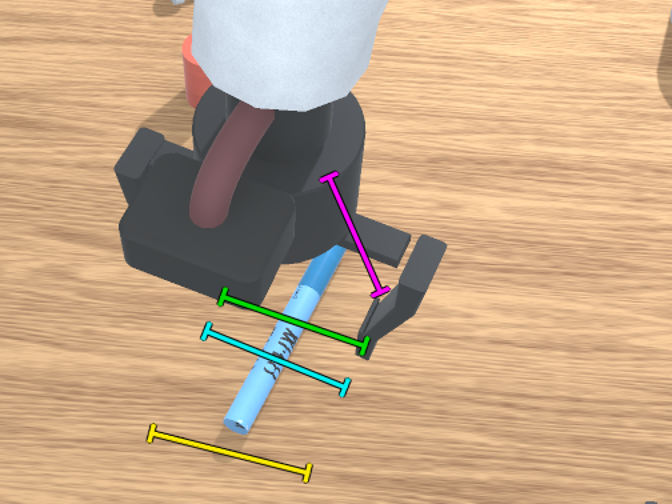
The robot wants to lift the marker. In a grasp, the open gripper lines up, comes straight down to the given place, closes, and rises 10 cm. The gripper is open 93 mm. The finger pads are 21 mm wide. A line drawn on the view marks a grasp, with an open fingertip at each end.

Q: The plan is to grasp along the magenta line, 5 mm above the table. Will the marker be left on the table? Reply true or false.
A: true
